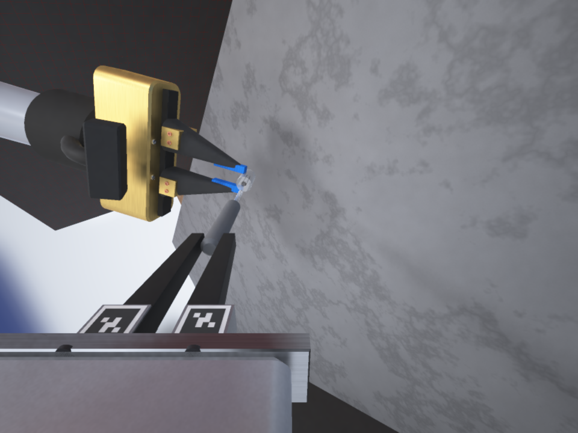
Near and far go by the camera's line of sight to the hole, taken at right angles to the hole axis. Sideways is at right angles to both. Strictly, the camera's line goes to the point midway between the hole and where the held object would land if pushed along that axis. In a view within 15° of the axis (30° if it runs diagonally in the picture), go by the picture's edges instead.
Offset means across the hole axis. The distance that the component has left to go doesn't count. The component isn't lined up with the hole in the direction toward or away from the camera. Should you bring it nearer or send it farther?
Nearer
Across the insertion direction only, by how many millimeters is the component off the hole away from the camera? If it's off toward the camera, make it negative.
+1.8 mm
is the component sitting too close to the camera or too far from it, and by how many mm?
too far from the camera, 1.8 mm
